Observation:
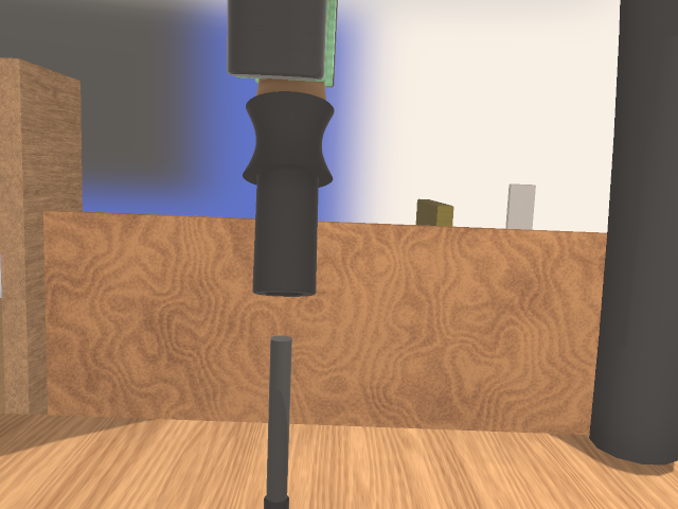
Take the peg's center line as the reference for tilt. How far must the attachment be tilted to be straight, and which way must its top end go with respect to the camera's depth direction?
17 degrees, top end toward the camera

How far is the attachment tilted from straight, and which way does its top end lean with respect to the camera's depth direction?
17 degrees, top end away from the camera

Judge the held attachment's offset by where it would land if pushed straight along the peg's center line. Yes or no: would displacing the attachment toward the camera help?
No

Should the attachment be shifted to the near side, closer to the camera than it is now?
No

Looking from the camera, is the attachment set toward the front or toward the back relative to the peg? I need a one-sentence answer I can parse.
It is set toward the front.
